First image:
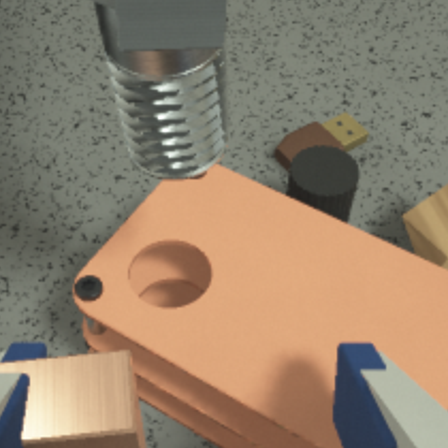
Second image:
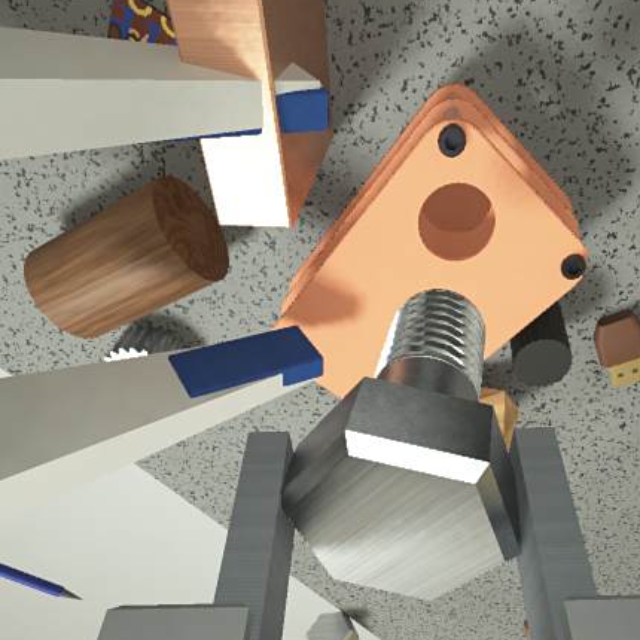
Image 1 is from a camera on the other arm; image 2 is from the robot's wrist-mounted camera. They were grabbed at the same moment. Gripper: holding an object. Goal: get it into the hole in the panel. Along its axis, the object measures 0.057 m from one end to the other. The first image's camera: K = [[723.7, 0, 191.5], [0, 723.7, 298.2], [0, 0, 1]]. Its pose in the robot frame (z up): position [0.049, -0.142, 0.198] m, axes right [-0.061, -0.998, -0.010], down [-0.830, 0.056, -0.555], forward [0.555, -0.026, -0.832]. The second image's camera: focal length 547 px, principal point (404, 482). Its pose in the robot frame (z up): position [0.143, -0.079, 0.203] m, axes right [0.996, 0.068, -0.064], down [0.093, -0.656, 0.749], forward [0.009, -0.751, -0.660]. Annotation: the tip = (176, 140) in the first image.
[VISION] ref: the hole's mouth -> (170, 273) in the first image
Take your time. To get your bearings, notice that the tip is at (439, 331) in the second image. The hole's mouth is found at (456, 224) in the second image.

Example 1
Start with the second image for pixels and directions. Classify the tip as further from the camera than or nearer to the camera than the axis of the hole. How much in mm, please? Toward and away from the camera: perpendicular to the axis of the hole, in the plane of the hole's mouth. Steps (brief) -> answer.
The second image: tip at (439, 331), hole at (456, 224)
The first image: tip at (176, 140), hole at (170, 273)
Let g be the gap along the axis, d the offset away from the second image's camera, and s the offset to the right in the second image
s ≈ -3.5 mm
In the second image it looks 20.4 mm out along the axis: 0.4 g + 0.92 d + 0.03 s = 20.4
In the first image it looks 24.5 mm out along the axis: 0.59 g + 0.08 d + 0.81 s = 24.5
Solving: g = 46.0 mm, d = 2.3 mm
Answer: 2.3 mm further

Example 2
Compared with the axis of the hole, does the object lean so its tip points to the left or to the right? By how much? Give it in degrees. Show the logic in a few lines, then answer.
Tip at (439, 331)
50 mm back along its center line: (403, 501)
If it were straight, that would be at (432, 517)
The difference has a component of 28.5 px to the left
At about 6.66 px/mm, that's 28.5 / 6.66 = 4.3 mm
Its tail end leans asin(4.3 / 50) = 5° that way, so its tip points to the right
Answer: 5° right

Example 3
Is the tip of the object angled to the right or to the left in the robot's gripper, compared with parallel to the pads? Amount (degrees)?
10° right

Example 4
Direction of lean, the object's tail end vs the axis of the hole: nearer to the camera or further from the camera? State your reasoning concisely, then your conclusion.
Tip at (439, 331)
50 mm back along its center line: (403, 501)
If it were straight, that would be at (432, 517)
The difference has a component of 14.0 px nearer to the camera
At about 4.17 px/mm, that's 14.0 / 4.17 = 3.4 mm
Its tail end leans asin(3.4 / 50) = 4° that way, so its tip points further from the camera
Answer: Nearer
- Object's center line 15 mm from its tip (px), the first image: (169, 81)
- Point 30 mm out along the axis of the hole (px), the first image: (165, 188)
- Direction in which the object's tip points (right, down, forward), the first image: [0.06, 0.47, 0.88]
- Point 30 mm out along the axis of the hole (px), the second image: (456, 281)
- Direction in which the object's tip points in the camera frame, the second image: [0.15, -0.70, 0.70]
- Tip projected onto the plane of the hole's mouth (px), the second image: (443, 233)
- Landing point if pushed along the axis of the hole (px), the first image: (182, 283)
